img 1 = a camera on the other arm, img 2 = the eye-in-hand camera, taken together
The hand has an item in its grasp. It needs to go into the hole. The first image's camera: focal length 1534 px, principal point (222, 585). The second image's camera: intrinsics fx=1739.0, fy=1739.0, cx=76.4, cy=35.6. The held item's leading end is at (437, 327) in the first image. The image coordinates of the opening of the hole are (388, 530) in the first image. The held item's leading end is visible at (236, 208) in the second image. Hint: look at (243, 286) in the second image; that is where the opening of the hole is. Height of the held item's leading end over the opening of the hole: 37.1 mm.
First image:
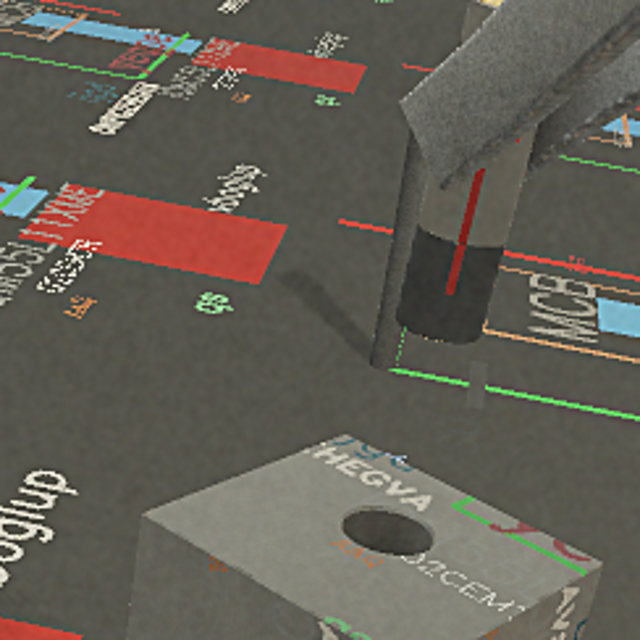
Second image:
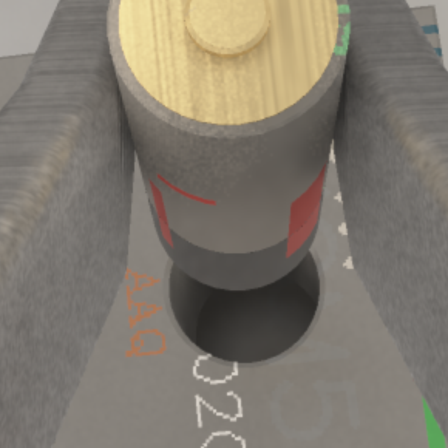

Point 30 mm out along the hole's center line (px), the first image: (422, 370)
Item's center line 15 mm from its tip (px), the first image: (460, 237)
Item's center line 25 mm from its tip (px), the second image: (232, 131)
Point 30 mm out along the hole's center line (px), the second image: (223, 227)
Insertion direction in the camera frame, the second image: [0.15, 0.31, 0.94]
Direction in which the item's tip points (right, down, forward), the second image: [0.10, 0.32, 0.94]
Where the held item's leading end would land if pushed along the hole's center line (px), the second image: (258, 285)
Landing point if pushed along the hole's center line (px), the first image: (393, 527)
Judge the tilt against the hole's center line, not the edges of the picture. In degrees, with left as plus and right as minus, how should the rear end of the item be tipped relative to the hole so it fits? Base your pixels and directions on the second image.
+3°
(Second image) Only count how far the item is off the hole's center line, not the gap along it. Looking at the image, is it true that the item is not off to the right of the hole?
No
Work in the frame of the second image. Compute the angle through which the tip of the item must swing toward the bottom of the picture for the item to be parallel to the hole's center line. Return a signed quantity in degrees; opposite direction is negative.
0
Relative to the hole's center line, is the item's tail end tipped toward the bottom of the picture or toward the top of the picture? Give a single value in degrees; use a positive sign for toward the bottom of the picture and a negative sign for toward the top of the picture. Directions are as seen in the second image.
0
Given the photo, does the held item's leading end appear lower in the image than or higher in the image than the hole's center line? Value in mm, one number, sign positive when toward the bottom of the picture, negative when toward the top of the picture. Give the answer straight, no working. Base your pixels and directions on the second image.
-0.1
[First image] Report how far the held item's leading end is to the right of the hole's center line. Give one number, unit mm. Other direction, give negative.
0.8
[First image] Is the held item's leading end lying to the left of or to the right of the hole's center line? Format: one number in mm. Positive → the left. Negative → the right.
-0.8
